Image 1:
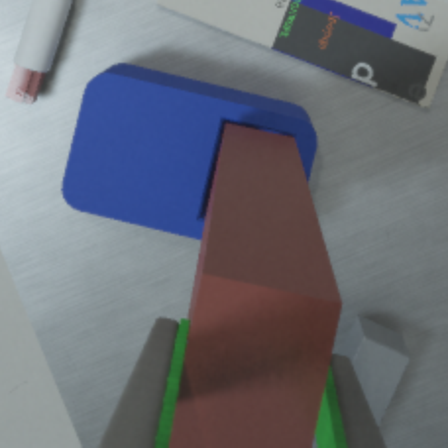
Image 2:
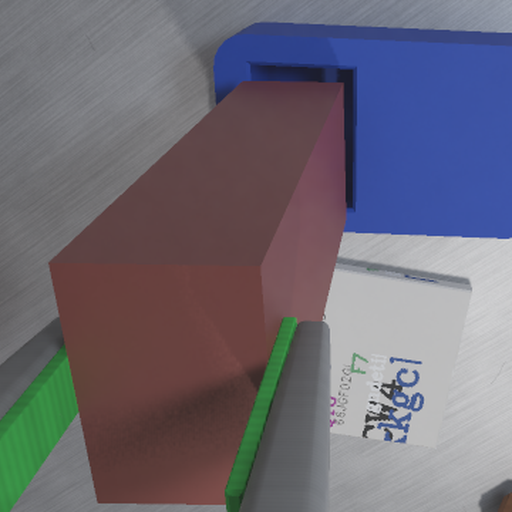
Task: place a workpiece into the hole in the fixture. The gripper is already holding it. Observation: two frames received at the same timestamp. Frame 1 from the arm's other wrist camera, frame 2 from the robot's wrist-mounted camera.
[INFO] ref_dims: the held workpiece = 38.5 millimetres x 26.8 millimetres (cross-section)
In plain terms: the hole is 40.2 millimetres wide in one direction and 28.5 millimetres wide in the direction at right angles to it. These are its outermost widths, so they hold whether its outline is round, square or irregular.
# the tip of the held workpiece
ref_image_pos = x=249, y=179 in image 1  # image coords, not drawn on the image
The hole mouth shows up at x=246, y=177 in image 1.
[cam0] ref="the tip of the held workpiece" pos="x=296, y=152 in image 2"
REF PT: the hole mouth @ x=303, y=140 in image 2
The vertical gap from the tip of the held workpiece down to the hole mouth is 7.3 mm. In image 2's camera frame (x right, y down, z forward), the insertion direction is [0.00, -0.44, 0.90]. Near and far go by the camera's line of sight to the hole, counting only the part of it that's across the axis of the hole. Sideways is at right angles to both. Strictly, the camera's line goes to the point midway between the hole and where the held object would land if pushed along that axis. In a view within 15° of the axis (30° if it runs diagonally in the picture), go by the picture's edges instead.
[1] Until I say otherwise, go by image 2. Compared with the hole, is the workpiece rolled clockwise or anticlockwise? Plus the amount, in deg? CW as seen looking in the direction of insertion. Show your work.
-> Across its leading end, its midline runs from x=248, y=151 to x=344, y=153
Matched to the hole, that would run from x=248, y=150 to x=344, y=154
So it's rolled about 1° anticlockwise
=> 1° anticlockwise

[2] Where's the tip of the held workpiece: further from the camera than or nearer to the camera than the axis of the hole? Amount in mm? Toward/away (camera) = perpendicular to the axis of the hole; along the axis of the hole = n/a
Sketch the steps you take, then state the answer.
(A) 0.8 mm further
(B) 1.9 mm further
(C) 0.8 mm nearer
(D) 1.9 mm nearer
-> Image 2: leading end at x=296, y=152, hole at x=303, y=140
Image 1: leading end at x=249, y=179, hole at x=246, y=177
Let g be the gap along the axis, d the offset away from image 2's camera, and s the offset to the right in image 2
s ≈ 0.0 mm
In image 2 it looks 3.8 mm out along the axis: 0.28 g + 0.96 d = 3.8
In image 1 it looks 0.8 mm out along the axis: 0.3 g - 0.73 d - 0.62 s = 0.8
Solving: g = 7.2 mm, d = 1.9 mm
=> B

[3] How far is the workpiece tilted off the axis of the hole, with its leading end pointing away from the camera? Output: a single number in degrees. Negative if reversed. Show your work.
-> Leading end at x=296, y=152
50 mm back along its center line: x=266, y=212
If it were straight, that would be at x=266, y=211
The difference has a component of 0.9 px further from the camera
At about 4.19 px/mm, that's 0.9 / 4.19 = 0.2 mm
Its rear end leans asin(0.2 / 50) = 0° that way
=> 0

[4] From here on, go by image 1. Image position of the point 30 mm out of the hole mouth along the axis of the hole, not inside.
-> x=246, y=204

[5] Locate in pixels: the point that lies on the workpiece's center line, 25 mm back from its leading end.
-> x=249, y=202

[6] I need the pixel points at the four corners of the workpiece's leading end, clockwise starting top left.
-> x=225, y=123, x=294, y=137, x=273, y=236, x=204, y=221

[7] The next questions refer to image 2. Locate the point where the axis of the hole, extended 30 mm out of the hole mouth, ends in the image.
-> x=287, y=169

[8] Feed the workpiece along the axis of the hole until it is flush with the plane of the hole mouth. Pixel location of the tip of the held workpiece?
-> x=300, y=145

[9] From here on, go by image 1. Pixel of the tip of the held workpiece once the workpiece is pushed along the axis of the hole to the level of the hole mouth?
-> x=249, y=173

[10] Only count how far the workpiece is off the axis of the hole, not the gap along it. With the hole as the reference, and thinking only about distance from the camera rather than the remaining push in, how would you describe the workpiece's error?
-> Closer to the camera than the target

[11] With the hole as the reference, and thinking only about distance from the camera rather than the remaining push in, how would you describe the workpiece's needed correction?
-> Further from the camera
